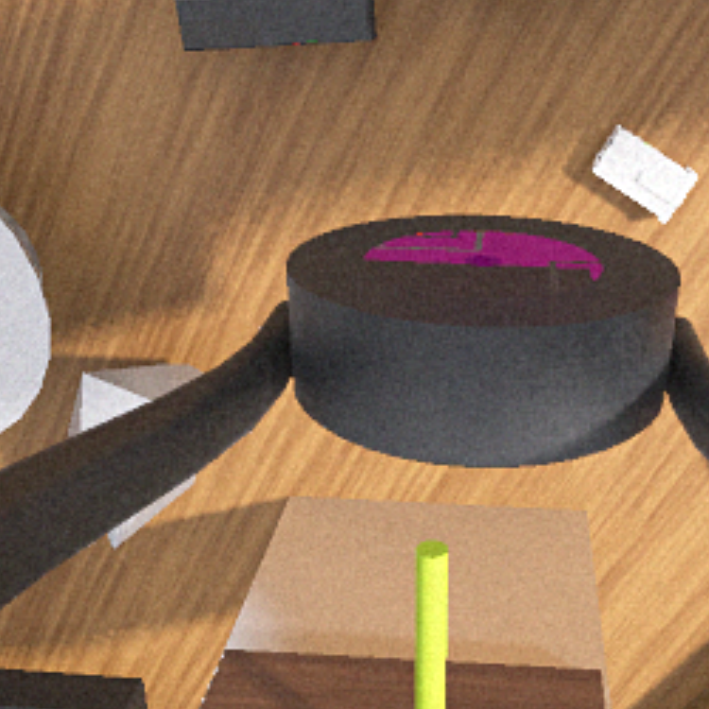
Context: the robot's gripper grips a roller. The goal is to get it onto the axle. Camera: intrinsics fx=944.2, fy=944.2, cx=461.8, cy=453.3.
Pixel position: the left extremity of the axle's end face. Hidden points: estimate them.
[416, 548]
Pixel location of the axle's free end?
[432, 549]
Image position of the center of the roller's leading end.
[478, 383]
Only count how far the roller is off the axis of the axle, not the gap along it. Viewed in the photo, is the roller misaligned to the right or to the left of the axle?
Right
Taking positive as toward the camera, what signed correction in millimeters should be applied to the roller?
+12 mm
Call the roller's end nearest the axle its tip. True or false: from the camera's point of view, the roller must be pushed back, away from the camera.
False
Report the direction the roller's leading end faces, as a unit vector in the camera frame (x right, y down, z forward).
[-0.03, 0.89, 0.46]
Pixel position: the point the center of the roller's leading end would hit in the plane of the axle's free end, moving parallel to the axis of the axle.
[473, 507]
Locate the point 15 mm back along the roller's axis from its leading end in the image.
[482, 288]
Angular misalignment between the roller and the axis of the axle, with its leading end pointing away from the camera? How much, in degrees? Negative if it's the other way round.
0.0
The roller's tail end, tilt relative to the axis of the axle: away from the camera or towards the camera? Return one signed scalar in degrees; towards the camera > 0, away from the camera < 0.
0.0
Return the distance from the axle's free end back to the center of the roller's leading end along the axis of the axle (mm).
22 mm
